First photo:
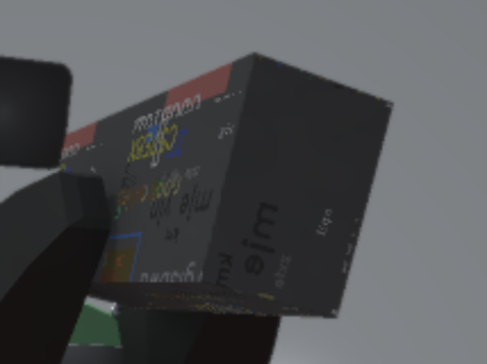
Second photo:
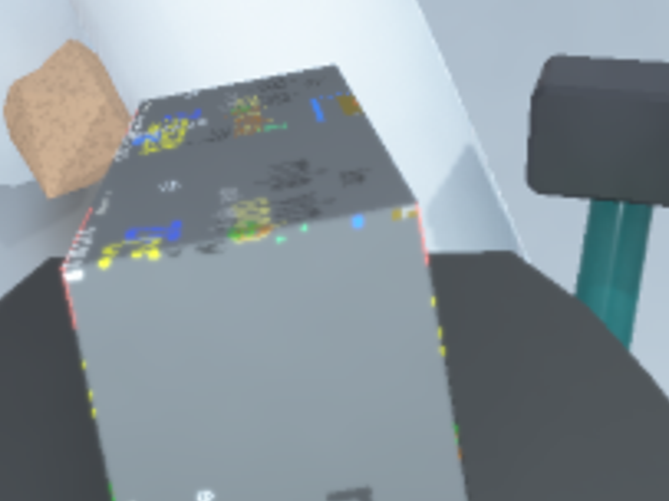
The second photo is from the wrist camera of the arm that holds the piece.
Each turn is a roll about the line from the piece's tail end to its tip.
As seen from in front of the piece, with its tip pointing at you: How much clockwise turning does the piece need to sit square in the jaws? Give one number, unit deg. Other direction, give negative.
-10

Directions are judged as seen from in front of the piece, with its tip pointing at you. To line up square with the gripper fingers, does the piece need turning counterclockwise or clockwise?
counterclockwise

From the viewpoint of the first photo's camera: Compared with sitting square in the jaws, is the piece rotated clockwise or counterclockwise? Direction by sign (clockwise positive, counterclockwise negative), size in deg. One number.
10

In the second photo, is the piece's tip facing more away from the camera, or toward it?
away

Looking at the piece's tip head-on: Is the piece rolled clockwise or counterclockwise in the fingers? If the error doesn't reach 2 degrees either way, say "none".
clockwise
